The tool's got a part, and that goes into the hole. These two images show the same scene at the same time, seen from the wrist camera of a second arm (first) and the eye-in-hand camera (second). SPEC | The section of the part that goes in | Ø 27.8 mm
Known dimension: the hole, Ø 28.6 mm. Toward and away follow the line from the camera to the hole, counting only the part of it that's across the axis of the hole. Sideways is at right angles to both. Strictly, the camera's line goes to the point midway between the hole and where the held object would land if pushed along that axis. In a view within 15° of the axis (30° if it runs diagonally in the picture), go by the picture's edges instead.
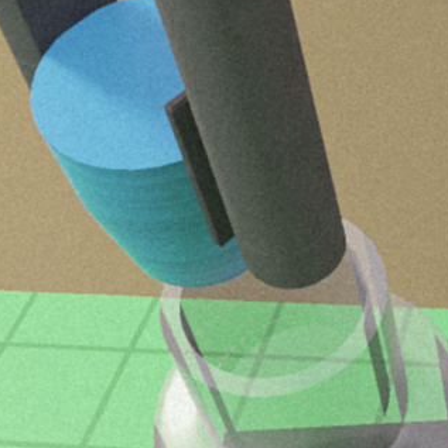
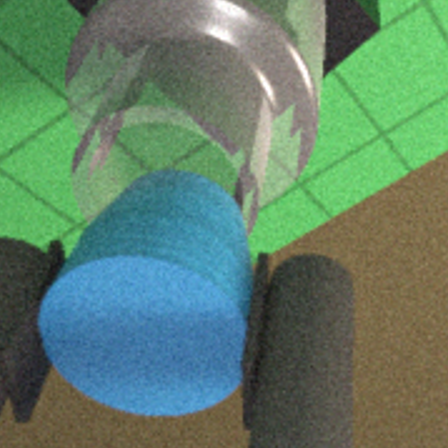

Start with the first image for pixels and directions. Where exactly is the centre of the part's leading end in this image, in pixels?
(204, 224)

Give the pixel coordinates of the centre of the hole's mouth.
(273, 296)

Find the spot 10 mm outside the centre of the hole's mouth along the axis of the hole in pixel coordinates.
(260, 258)

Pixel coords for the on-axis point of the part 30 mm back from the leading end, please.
(151, 82)

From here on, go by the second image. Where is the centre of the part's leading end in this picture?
(181, 226)

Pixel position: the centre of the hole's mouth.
(166, 193)

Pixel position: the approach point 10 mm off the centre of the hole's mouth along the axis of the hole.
(157, 221)

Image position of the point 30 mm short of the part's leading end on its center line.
(148, 338)

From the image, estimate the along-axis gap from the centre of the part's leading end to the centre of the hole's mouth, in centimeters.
1.7 cm

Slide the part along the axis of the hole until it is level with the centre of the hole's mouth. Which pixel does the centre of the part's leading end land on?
(195, 176)

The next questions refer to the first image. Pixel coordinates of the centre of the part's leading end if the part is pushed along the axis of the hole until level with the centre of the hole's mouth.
(229, 292)

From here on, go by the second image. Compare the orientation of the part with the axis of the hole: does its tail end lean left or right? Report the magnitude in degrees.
0°

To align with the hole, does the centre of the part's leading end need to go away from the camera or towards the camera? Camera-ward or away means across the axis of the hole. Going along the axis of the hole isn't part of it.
Away

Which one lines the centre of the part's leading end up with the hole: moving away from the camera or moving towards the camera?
Away
